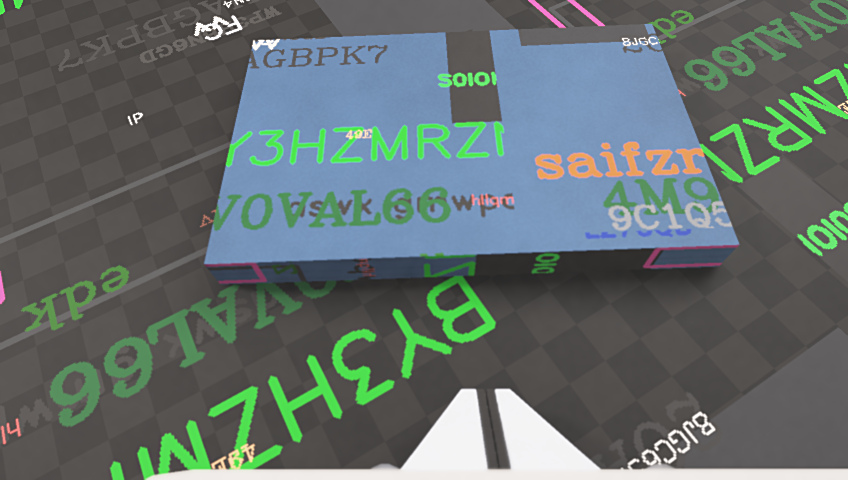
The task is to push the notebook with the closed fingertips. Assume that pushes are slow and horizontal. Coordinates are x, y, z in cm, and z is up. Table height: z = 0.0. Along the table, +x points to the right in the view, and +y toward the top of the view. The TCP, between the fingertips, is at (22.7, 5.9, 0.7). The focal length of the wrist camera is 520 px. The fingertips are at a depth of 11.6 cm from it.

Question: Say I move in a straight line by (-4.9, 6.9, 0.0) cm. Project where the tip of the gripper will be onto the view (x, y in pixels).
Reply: (304, 166)

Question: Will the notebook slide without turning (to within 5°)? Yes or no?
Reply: No
